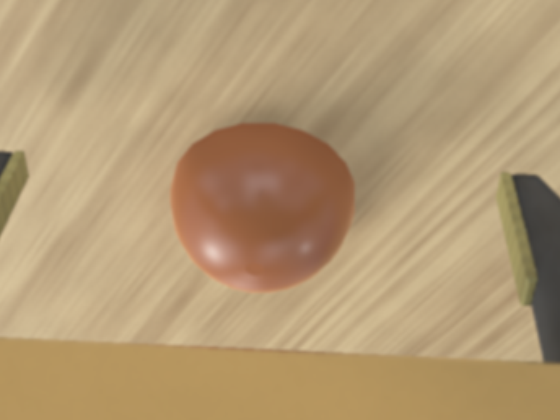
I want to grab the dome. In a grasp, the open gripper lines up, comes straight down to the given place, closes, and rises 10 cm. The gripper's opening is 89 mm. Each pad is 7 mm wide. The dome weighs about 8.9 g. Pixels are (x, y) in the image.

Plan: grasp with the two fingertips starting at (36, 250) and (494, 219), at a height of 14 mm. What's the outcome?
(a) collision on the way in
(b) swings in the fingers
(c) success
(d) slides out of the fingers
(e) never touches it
d
